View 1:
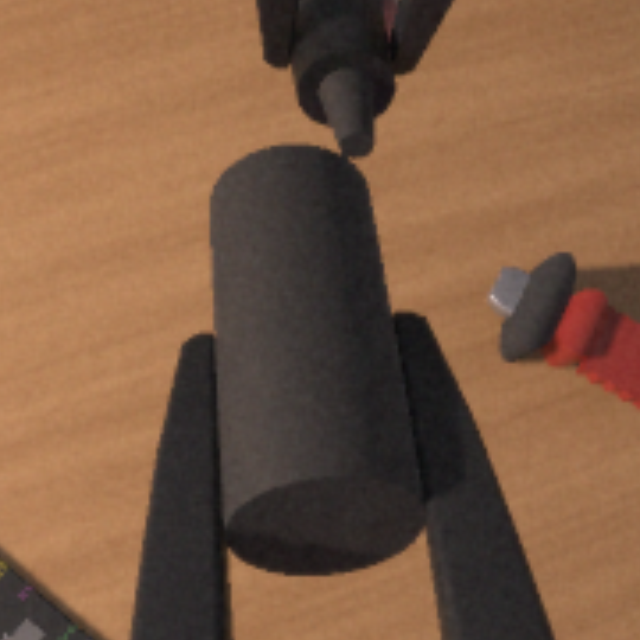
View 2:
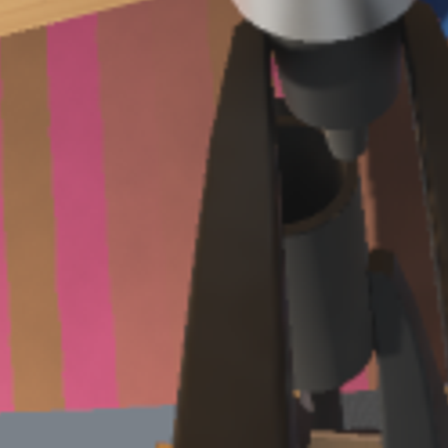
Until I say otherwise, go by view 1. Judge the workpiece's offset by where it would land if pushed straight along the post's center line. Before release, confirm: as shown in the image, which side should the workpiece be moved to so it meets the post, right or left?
Right
